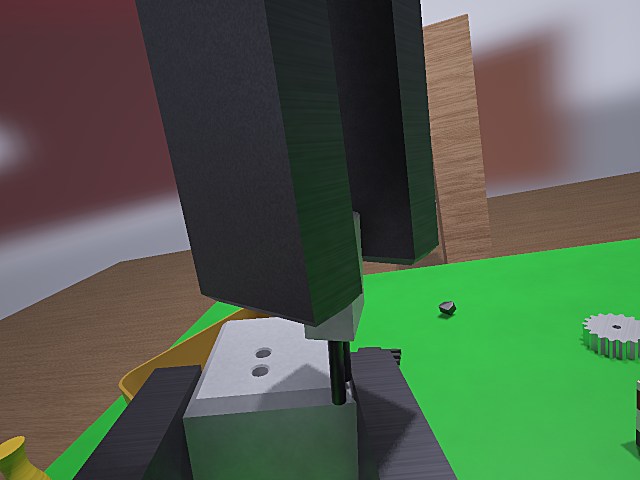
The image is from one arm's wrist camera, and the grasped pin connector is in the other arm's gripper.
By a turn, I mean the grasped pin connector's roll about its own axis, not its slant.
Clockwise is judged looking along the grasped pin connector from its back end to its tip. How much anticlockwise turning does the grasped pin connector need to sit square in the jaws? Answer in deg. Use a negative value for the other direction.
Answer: -28
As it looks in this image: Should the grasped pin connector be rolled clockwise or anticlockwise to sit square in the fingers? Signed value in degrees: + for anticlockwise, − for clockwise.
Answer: -28
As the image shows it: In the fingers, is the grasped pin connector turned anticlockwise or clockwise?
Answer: Anticlockwise
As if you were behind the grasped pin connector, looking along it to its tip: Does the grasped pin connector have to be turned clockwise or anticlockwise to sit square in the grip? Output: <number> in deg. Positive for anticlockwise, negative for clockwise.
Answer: -28
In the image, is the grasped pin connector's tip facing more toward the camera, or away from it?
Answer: Away
